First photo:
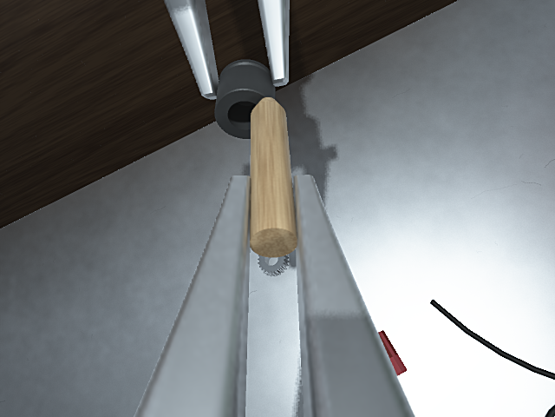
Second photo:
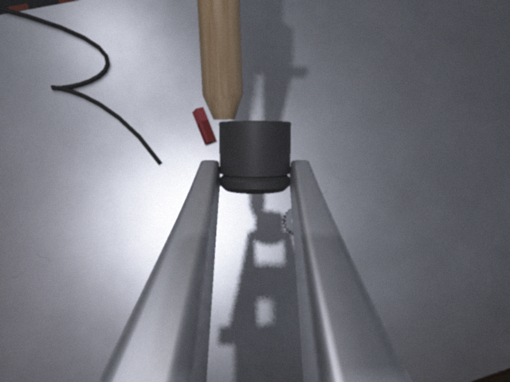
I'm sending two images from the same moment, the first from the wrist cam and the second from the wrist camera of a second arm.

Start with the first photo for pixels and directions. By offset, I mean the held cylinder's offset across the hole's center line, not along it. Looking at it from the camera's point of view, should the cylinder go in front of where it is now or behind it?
behind
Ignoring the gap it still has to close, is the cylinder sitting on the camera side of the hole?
Yes
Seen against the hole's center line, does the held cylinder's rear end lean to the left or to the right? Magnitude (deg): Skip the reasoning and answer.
Right, 1.2 degrees
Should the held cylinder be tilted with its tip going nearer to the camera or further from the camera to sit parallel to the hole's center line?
Nearer
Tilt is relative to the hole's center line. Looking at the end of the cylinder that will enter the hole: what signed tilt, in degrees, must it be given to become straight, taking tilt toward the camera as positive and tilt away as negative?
2.4°
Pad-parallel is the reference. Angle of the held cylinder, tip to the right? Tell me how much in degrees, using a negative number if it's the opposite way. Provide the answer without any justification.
-1.3
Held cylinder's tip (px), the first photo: [268, 105]
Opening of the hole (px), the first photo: [245, 115]
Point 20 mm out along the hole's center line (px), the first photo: [243, 148]
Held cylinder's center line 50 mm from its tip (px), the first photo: [271, 193]
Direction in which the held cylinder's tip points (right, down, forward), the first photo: [-0.04, -0.74, 0.67]
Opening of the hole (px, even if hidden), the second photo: [255, 122]
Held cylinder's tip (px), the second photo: [224, 119]
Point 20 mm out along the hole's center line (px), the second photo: [255, 62]
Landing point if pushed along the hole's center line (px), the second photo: [224, 121]
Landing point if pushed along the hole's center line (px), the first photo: [268, 103]
